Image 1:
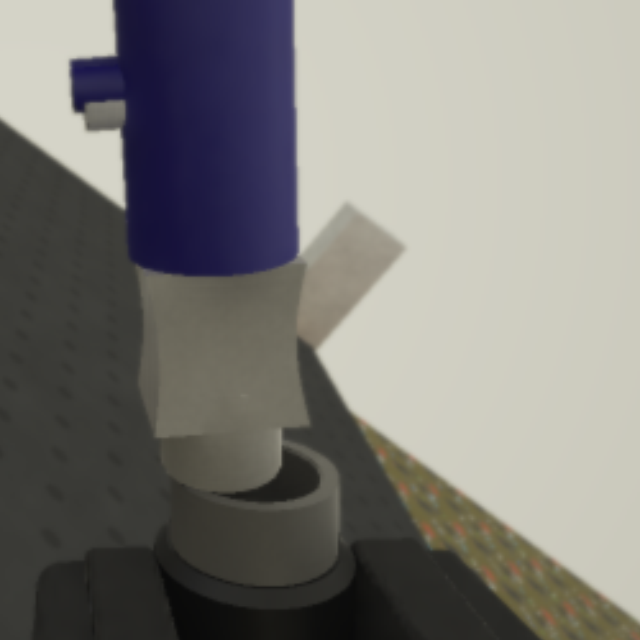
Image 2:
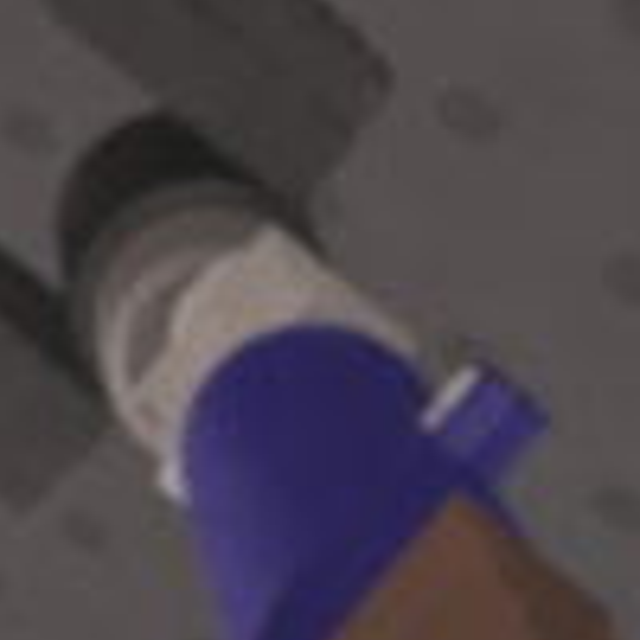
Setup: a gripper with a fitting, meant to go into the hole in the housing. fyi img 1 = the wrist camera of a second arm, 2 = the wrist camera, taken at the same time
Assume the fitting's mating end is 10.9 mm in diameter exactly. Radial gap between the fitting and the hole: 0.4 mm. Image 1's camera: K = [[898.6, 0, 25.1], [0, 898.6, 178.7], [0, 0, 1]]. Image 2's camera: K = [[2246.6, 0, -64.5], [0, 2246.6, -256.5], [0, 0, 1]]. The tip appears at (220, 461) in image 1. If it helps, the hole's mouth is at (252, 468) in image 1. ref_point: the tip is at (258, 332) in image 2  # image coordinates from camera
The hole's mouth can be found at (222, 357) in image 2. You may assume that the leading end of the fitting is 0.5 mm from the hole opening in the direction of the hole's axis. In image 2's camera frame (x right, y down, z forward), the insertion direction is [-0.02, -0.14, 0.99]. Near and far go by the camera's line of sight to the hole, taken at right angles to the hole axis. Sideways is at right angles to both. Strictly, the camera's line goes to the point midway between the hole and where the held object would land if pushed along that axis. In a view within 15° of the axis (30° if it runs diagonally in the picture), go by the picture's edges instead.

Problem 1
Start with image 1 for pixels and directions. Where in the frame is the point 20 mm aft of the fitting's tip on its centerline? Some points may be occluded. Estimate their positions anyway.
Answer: (212, 252)

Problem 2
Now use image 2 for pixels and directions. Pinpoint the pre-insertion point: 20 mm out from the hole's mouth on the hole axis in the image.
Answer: (274, 506)

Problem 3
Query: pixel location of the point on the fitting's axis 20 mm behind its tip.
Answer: (312, 452)

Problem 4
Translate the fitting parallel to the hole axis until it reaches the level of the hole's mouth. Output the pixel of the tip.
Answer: (256, 329)

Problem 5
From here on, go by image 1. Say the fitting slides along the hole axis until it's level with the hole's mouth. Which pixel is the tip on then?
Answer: (220, 467)

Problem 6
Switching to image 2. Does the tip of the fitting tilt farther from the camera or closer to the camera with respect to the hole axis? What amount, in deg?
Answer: 4° farther

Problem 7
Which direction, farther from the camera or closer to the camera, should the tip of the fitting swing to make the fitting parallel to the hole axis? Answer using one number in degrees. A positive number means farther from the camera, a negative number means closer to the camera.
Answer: -4

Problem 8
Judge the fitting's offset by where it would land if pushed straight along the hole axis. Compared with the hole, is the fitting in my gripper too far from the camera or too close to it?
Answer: It's too close to the camera.
